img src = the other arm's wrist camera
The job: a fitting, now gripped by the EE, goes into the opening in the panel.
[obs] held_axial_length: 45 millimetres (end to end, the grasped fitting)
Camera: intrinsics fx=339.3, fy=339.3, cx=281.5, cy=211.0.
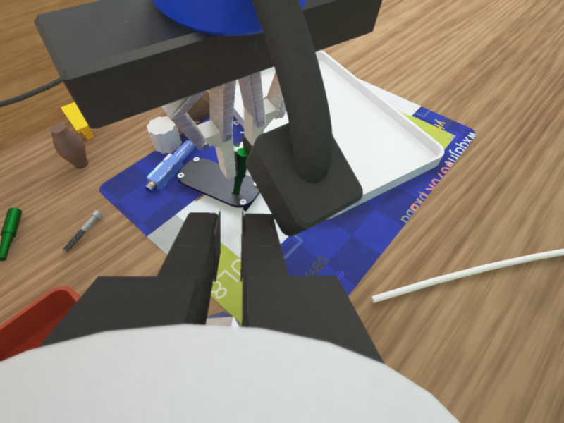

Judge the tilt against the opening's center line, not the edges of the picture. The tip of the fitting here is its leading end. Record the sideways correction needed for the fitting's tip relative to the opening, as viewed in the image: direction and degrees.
Right, 12.9°
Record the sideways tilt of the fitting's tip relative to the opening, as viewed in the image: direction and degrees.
Left, 12.9°
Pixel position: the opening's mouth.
(235, 193)
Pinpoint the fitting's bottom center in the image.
(236, 192)
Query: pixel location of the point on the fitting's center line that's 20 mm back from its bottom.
(239, 175)
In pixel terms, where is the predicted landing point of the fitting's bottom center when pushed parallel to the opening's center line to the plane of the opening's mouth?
(236, 194)
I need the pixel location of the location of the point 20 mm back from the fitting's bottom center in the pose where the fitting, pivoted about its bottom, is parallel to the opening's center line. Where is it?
(233, 175)
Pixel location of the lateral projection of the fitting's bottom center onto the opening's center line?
(235, 191)
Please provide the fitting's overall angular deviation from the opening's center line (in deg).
12.9
